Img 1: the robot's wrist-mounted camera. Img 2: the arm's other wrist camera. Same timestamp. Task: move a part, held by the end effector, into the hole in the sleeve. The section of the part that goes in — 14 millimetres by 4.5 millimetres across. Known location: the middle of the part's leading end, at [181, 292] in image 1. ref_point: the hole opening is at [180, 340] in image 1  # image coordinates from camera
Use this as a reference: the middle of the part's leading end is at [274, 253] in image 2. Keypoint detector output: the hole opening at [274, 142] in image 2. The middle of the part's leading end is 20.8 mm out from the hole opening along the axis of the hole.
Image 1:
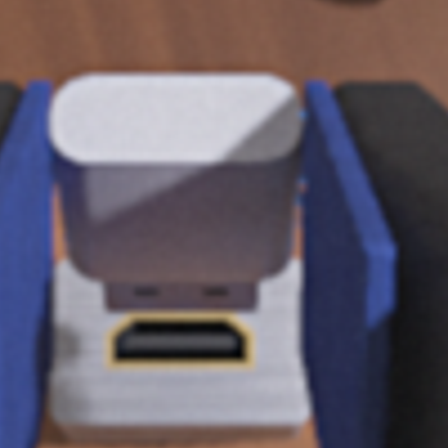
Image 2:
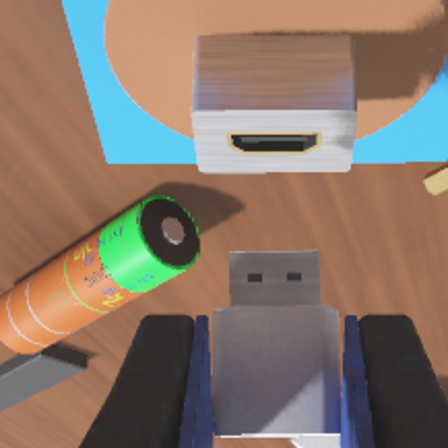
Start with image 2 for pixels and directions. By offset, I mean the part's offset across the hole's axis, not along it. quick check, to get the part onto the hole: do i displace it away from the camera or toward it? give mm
toward the camera, 0.7 mm
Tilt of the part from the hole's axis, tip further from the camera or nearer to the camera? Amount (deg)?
16° nearer
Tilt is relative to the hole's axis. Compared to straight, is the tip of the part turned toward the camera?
Yes
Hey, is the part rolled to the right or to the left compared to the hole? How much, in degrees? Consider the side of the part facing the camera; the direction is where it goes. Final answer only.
0°
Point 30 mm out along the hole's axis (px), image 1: [178, 279]
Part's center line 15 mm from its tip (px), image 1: [179, 208]
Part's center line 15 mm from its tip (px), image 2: [275, 348]
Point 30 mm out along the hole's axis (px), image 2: [275, 304]
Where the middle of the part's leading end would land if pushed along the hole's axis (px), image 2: [273, 145]
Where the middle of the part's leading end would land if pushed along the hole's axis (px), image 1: [182, 333]
